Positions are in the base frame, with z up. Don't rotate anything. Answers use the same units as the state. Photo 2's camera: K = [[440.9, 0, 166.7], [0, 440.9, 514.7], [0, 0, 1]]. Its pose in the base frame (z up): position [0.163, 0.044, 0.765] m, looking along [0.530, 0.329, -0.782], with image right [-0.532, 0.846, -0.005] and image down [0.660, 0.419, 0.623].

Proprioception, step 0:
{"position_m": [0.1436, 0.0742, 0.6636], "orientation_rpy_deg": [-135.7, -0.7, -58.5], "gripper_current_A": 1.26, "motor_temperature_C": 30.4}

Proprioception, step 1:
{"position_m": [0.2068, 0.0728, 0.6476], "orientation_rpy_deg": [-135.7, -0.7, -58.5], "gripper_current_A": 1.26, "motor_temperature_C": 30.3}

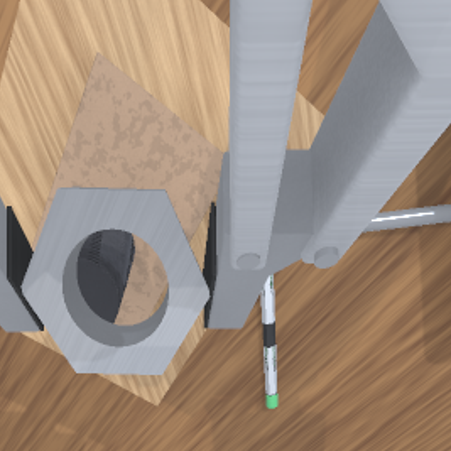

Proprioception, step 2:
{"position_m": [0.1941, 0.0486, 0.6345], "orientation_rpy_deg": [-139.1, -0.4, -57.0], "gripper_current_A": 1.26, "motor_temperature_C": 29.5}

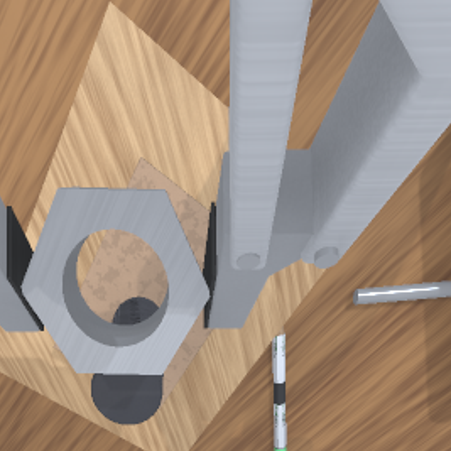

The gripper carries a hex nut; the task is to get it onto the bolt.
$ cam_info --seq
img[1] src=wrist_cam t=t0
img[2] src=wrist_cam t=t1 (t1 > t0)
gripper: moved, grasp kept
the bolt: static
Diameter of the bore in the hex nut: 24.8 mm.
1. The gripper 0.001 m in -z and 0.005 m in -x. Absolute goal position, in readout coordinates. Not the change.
[0.1891, 0.0486, 0.6335]
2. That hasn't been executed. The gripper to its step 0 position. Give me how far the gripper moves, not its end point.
[-0.0505, 0.0256, 0.0291]
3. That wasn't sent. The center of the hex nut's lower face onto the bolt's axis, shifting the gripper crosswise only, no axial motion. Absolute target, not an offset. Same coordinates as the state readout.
[0.2232, 0.0657, 0.6345]
